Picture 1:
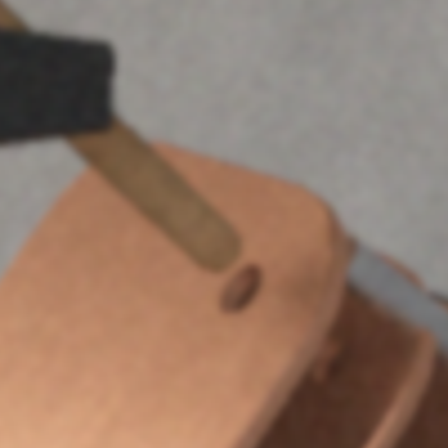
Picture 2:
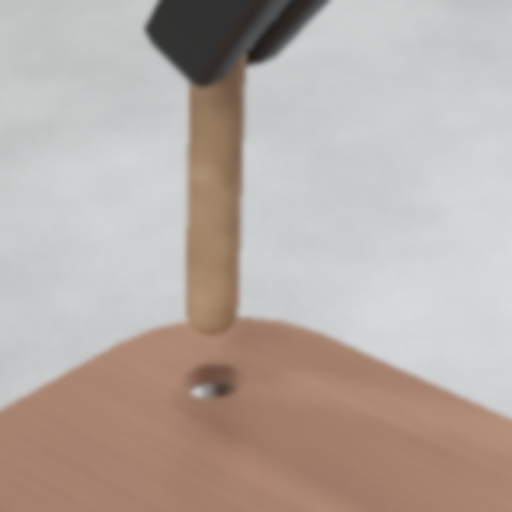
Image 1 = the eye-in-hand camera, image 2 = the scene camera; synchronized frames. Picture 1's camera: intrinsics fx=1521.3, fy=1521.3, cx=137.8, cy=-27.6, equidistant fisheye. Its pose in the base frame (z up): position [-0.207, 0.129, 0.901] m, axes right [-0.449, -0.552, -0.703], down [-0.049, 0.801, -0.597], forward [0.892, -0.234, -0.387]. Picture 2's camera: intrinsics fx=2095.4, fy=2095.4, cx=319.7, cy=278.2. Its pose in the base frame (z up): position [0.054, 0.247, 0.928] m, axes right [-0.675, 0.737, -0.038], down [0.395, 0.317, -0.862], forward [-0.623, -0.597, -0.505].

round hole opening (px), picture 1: x=240, y=289
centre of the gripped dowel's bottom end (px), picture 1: x=229, y=259
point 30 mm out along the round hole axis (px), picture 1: x=37, y=136
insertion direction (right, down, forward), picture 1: [0.70, 0.60, 0.39]
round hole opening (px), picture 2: x=214, y=380
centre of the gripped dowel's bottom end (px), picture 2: x=211, y=333
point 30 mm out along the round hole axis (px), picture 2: x=194, y=118
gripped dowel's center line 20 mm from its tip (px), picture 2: x=215, y=147
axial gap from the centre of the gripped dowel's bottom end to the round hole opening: 4.3 mm
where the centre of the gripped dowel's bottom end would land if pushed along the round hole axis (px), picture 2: x=214, y=368
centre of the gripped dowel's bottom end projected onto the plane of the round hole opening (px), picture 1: x=257, y=280
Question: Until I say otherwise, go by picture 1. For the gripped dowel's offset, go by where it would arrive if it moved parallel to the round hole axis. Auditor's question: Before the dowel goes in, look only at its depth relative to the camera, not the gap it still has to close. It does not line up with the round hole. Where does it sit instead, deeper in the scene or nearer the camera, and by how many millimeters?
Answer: Nearer the camera, 1.4 mm
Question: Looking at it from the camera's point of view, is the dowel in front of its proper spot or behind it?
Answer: front
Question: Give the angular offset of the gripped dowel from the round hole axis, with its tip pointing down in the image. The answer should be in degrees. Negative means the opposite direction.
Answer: +5
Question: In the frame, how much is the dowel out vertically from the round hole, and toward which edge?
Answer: 1.9 mm, toward the top edge
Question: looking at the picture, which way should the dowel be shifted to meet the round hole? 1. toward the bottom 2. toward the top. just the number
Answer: 1
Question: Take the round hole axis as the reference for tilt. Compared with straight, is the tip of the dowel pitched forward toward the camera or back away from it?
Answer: The tip is pitched back away from the camera.
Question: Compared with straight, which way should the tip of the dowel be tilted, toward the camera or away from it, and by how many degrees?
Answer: Toward the camera, 10°
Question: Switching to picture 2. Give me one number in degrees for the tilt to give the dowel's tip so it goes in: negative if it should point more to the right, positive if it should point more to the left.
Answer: -5°
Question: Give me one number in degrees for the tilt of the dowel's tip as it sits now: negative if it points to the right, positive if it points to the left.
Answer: +5°
